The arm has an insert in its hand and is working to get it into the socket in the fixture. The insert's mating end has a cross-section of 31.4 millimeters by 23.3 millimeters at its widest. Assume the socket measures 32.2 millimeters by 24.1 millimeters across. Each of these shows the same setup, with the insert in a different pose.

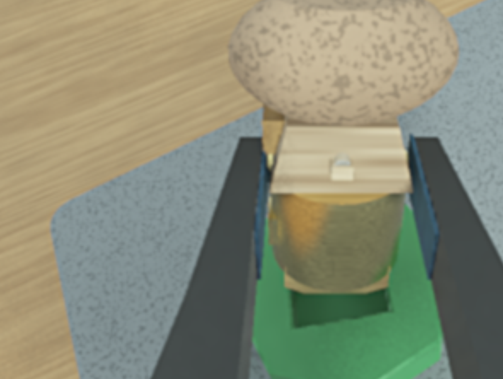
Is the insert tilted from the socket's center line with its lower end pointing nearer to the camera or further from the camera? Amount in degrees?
Nearer, 10 degrees

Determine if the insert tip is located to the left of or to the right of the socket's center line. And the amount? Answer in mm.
0 mm

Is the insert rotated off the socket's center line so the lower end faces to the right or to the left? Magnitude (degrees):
Left, 11 degrees

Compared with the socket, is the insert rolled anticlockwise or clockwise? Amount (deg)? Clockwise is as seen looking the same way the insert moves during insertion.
Clockwise, 6 degrees

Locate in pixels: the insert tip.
[333, 274]

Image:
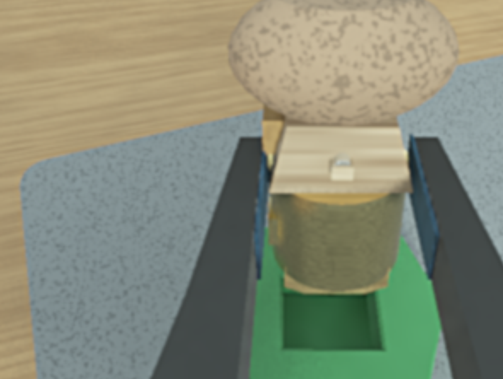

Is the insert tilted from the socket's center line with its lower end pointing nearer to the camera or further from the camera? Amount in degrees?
Nearer, 9 degrees

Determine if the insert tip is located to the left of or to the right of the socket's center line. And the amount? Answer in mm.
Left, 3 mm

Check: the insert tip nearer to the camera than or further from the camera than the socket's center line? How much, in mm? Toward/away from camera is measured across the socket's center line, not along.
Further, 8 mm

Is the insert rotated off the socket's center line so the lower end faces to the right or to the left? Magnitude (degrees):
Right, 9 degrees

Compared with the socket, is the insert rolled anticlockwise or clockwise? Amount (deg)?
Clockwise, 3 degrees

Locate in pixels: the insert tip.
[333, 274]

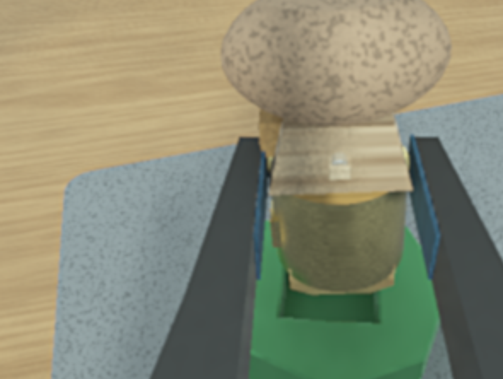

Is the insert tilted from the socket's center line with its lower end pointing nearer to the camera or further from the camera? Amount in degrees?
0 degrees

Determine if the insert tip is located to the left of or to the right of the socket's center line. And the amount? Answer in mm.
Right, 3 mm

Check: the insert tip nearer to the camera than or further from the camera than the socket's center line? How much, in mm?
0 mm

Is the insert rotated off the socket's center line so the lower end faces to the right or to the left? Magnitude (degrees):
Right, 3 degrees

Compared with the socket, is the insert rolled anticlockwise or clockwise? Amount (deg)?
Anticlockwise, 4 degrees

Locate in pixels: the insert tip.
[340, 275]

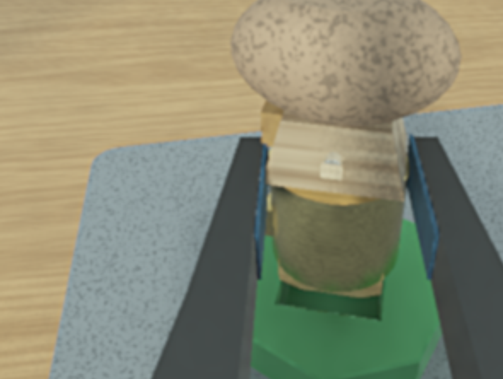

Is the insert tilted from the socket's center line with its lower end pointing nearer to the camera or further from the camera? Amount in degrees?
0 degrees

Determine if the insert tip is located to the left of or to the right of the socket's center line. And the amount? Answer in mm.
0 mm

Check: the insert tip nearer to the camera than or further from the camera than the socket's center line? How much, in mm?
0 mm

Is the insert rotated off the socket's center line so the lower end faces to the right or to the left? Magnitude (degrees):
0 degrees

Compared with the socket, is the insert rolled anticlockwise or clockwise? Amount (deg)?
0 degrees

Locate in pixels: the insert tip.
[333, 275]
